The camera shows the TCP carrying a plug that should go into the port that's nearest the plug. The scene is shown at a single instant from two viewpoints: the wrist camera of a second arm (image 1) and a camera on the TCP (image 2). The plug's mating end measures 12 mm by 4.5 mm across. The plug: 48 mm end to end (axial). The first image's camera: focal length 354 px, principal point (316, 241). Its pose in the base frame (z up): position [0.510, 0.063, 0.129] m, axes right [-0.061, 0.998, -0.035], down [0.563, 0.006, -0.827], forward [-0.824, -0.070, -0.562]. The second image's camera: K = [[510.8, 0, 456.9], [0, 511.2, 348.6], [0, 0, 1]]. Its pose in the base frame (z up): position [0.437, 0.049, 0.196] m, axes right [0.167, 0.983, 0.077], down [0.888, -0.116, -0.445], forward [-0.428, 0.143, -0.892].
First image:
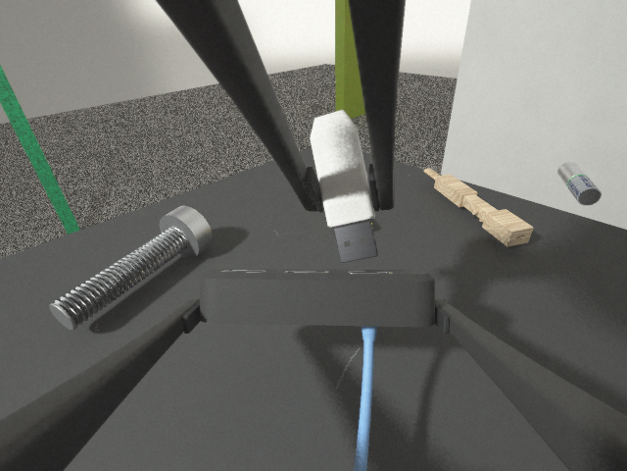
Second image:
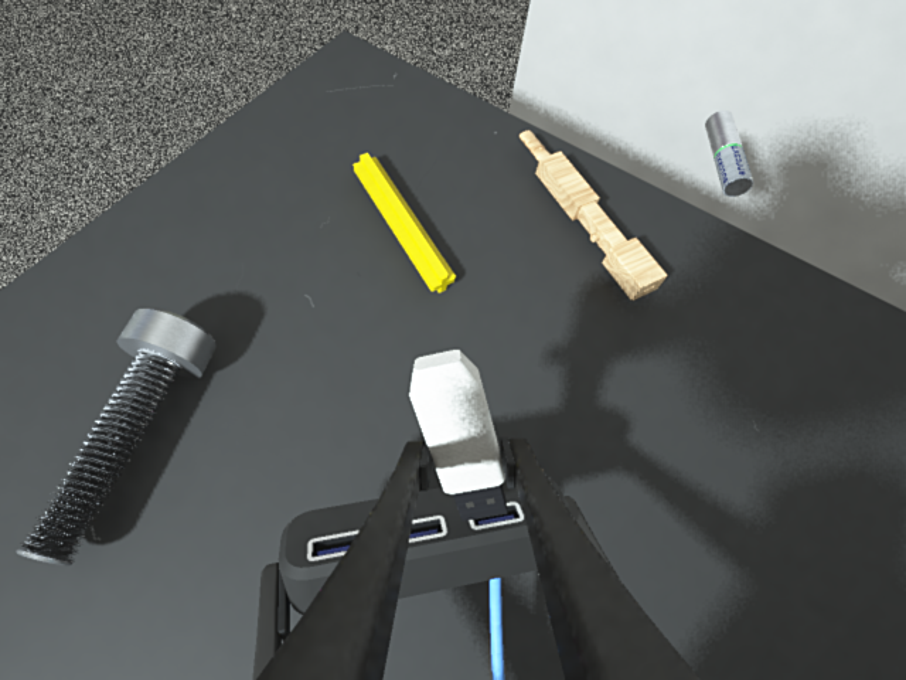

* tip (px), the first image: (359, 259)
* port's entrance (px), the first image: (369, 272)
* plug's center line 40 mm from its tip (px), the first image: (334, 139)
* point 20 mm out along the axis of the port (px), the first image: (370, 211)
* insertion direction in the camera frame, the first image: [-0.01, 1.00, -0.01]
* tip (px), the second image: (484, 511)
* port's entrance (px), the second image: (495, 515)
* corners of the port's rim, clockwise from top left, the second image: (470, 512), (515, 504), (520, 518), (475, 526)
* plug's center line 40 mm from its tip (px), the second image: (446, 388)
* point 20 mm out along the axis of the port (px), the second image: (495, 457)
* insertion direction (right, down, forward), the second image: [0.03, 0.87, 0.49]
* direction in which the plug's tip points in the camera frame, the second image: [0.24, 0.83, 0.50]
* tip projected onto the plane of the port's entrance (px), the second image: (484, 523)
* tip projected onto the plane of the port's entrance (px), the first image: (359, 272)
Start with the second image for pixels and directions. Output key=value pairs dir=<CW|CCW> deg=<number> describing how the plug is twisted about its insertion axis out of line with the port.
dir=CW deg=12
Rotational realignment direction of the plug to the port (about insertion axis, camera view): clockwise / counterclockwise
counterclockwise
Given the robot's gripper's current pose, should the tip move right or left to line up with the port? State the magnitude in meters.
right, 0.003 m
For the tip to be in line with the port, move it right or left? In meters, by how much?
right, 0.003 m
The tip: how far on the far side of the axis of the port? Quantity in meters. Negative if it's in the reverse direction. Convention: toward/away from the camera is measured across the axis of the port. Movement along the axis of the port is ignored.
-0.003
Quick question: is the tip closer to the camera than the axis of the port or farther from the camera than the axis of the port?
closer
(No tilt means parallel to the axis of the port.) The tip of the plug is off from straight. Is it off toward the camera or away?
away
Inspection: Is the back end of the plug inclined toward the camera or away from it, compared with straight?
The back end is inclined 3° toward the camera.
